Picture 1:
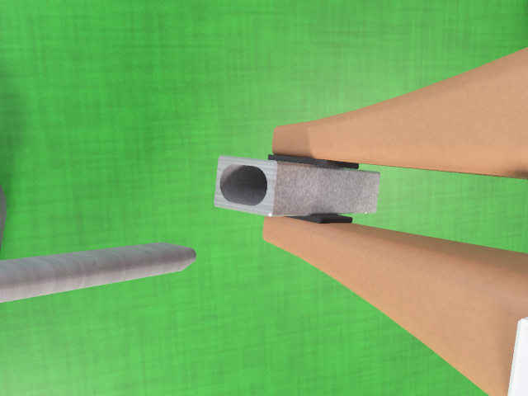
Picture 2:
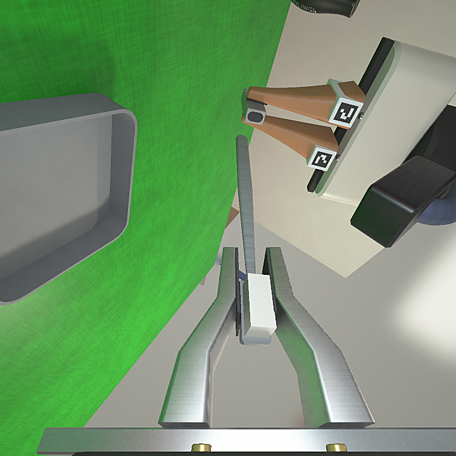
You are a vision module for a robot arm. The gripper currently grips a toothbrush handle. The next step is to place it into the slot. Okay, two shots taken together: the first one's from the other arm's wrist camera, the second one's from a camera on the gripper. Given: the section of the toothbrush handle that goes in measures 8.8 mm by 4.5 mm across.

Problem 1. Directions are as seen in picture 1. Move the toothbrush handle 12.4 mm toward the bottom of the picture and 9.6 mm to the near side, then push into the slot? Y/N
No. That move goes the wrong way. Shift the toothbrush handle 12.4 mm toward the top of the picture and 9.6 mm to the near side. Then push it straight in.
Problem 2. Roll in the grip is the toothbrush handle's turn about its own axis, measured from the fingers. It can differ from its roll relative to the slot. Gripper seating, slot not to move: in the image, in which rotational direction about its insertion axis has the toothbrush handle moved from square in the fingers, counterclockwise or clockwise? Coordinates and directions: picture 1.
Clockwise
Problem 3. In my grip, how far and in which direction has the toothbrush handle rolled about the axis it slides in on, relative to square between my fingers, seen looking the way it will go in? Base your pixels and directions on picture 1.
11° clockwise
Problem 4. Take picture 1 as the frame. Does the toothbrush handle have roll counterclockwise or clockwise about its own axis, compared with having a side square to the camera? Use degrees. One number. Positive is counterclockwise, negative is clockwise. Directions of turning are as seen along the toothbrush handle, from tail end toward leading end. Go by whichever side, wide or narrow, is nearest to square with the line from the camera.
-15
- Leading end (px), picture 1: x=186, y=253
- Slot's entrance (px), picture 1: x=242, y=184
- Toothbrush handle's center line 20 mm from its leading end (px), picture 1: x=90, y=267
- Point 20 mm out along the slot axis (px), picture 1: x=157, y=180
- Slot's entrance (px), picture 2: x=255, y=117
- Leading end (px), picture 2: x=241, y=136
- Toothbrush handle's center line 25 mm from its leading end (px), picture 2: x=242, y=155
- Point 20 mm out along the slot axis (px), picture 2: x=258, y=129
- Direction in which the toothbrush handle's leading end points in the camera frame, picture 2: [0.00, -0.73, 0.68]
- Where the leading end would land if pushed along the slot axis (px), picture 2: x=241, y=133
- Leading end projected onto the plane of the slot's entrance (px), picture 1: x=207, y=251
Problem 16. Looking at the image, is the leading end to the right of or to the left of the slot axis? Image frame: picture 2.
Left
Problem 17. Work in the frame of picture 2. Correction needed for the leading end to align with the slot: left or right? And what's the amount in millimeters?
12.3 mm right
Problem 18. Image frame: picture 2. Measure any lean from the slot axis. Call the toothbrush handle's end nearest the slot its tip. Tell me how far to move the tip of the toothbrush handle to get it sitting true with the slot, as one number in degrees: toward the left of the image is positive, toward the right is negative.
2°
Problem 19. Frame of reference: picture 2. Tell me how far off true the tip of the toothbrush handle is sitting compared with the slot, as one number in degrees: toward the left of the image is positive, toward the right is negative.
-2°
